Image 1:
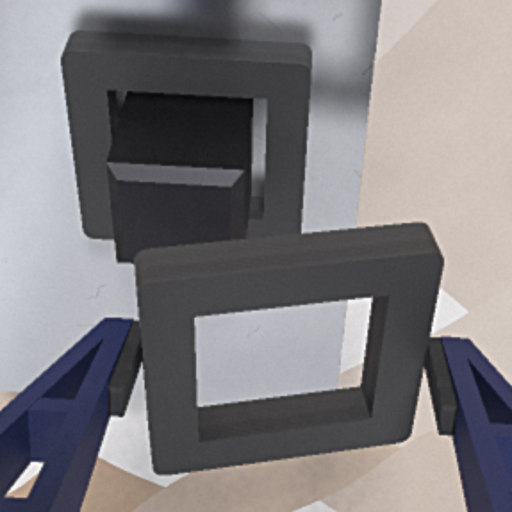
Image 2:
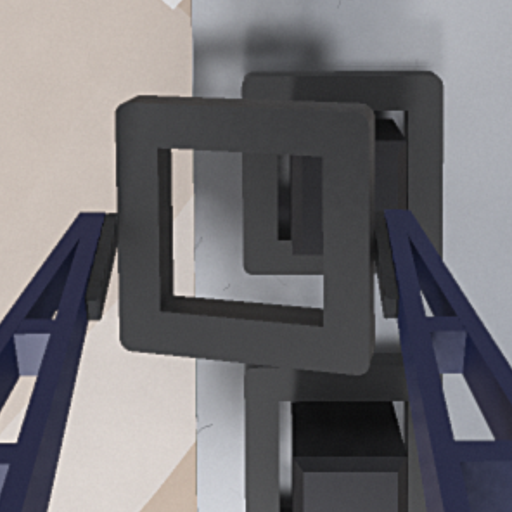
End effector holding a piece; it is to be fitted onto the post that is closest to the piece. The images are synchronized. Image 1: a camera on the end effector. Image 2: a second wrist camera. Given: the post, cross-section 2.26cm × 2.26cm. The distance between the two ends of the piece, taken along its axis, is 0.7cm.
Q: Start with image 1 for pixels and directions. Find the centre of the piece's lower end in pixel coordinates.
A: [281, 338]
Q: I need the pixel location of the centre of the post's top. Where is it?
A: [176, 226]
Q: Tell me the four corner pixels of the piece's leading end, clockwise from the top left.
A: [132, 248], [431, 219], [398, 409], [149, 442]
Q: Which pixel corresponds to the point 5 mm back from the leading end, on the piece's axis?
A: [287, 362]
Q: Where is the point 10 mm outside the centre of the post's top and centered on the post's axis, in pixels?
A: [168, 266]
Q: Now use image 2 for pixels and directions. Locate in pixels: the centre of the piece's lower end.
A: [250, 222]
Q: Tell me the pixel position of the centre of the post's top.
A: [350, 201]
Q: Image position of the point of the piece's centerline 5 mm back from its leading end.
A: [242, 232]
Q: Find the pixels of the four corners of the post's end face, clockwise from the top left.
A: [301, 154], [397, 153], [398, 248], [302, 248]
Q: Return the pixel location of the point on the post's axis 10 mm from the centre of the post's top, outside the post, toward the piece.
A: [354, 216]
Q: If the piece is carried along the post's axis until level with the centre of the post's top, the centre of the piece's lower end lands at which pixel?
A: [252, 188]
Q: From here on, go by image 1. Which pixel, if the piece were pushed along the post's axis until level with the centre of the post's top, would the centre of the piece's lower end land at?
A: [286, 244]
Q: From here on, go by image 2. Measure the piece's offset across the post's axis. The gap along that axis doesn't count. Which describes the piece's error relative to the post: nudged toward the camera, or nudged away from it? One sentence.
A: It's nudged toward the camera.
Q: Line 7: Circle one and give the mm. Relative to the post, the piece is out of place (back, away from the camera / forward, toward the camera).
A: Forward, toward the camera, 5 mm
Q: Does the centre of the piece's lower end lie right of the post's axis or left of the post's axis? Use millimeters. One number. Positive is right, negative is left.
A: -19
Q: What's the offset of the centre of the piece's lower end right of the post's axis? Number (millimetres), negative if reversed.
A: -19
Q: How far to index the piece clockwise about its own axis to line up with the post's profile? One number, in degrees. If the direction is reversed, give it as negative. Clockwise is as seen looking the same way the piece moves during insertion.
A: 0
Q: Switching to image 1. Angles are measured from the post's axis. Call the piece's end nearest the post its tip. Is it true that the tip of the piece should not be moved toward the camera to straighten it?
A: No
